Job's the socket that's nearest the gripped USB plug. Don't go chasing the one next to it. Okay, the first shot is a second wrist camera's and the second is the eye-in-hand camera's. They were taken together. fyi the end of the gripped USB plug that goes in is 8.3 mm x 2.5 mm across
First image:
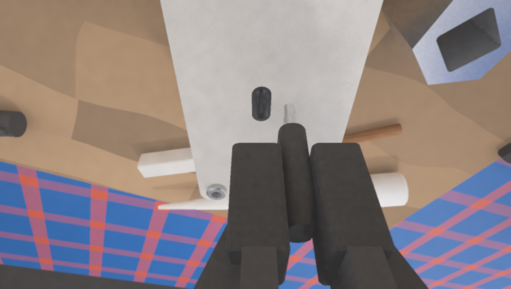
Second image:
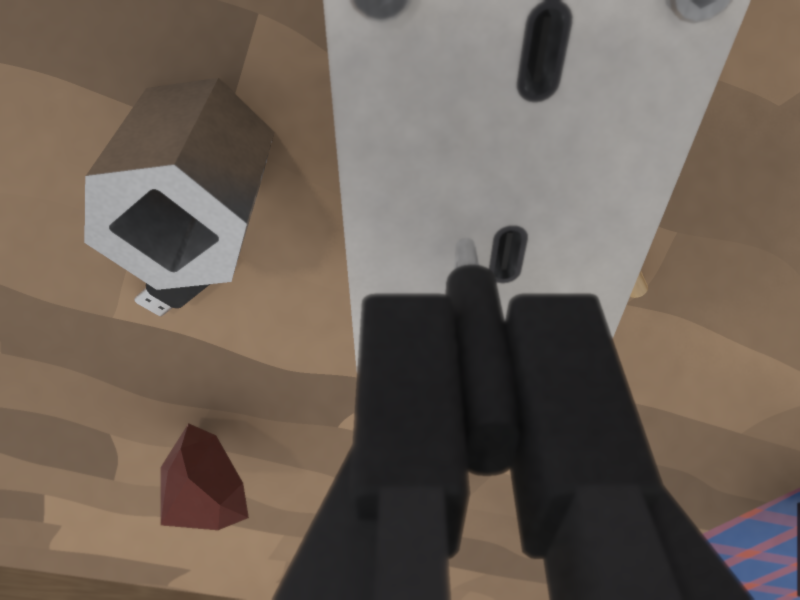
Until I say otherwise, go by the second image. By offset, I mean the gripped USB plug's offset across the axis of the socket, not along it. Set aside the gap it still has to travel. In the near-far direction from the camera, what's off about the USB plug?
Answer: It's too near the camera.
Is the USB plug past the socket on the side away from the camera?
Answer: No
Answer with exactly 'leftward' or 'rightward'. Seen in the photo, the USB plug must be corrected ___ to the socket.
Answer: rightward
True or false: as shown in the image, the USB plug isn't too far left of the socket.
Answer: False
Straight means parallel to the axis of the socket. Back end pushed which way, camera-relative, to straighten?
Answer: Away from the camera.
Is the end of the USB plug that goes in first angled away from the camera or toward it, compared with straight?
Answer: away
